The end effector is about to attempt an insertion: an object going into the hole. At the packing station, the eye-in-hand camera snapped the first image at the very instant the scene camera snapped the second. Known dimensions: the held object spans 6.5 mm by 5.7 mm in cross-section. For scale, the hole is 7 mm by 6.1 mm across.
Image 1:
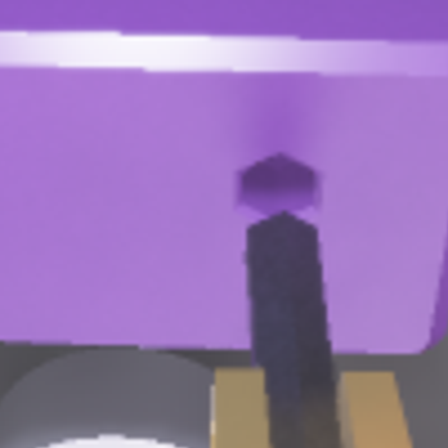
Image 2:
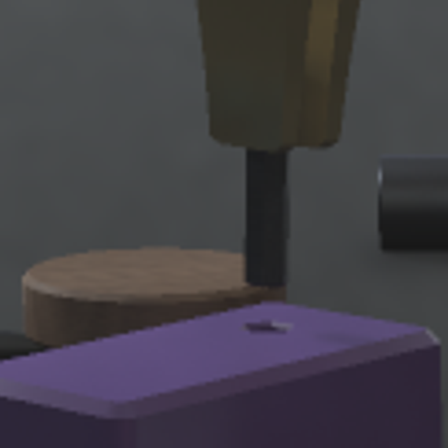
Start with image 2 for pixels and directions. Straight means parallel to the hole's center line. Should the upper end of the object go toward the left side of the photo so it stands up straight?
Yes
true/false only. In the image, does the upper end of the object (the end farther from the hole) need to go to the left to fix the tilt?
true
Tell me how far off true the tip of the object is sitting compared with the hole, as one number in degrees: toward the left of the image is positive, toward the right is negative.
2.7°
